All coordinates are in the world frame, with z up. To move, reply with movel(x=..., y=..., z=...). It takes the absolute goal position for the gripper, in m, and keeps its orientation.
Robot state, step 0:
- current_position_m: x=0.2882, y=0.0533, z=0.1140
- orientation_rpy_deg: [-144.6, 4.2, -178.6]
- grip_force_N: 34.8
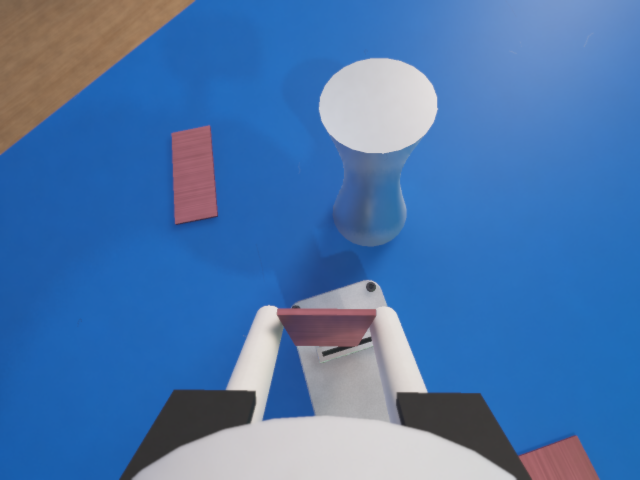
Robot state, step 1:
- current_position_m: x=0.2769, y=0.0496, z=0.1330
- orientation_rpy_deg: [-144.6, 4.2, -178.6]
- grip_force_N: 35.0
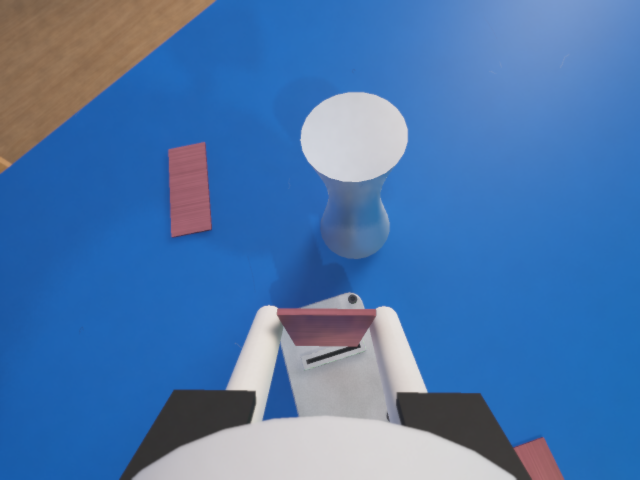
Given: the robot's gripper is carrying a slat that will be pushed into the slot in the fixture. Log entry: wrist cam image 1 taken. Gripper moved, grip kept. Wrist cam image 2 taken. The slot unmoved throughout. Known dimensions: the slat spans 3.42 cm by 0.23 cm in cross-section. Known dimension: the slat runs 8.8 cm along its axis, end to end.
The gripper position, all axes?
x=0.2769, y=0.0496, z=0.1330
